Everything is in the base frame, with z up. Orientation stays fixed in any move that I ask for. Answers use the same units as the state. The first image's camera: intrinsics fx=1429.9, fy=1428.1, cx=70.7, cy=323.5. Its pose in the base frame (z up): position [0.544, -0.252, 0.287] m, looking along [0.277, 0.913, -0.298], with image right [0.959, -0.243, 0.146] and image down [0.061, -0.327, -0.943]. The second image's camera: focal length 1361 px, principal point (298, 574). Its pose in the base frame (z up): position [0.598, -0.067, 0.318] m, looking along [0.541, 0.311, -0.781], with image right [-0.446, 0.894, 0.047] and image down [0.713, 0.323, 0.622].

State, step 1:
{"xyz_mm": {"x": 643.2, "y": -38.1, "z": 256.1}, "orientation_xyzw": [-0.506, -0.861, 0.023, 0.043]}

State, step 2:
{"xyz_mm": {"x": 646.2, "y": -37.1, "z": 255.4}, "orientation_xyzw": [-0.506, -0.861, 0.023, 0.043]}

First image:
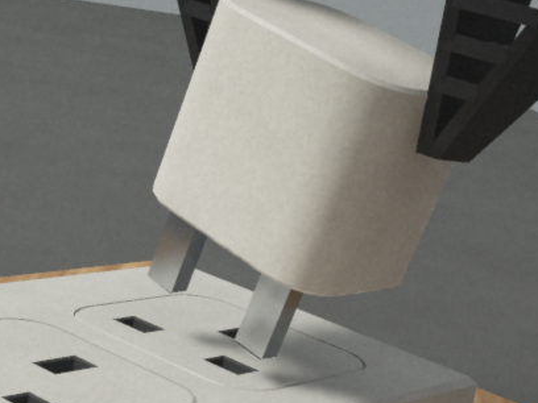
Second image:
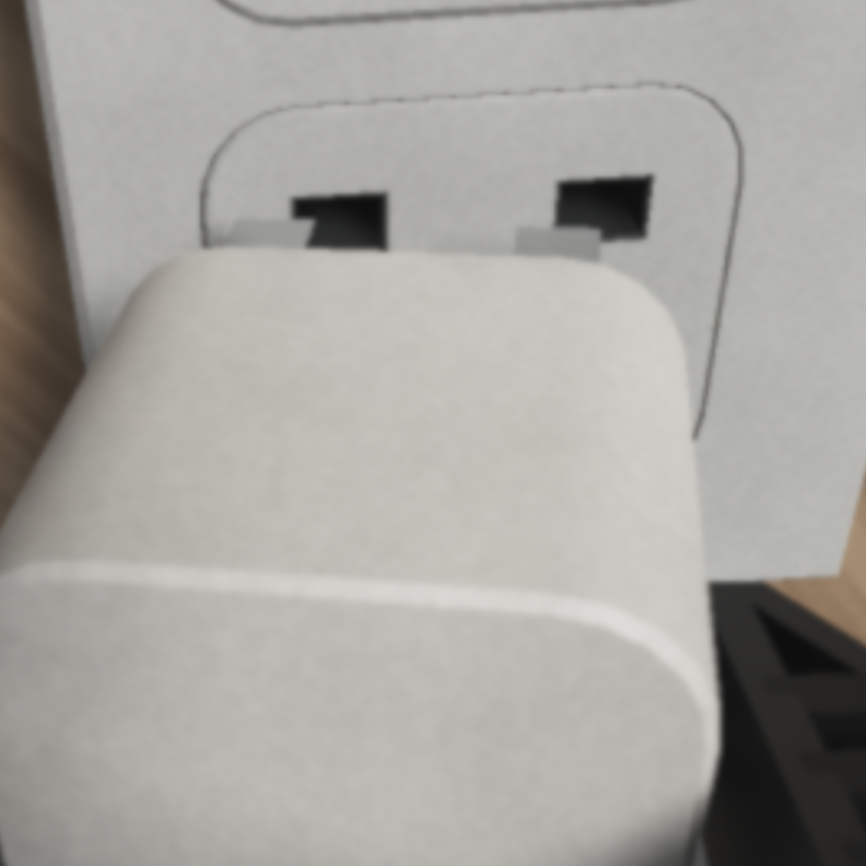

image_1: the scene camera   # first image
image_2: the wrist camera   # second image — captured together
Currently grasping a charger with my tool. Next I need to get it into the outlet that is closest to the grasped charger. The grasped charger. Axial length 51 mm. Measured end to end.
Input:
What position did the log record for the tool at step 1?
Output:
{"x": 643.2, "y": -38.1, "z": 256.1}

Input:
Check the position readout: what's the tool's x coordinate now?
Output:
646.2

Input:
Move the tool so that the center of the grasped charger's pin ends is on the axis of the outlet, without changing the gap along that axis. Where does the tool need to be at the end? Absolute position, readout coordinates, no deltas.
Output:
{"x": 644.7, "y": -31.7, "z": 255.4}

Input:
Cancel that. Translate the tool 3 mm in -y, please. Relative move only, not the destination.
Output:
{"x": 0.0, "y": -3.0, "z": 0.0}
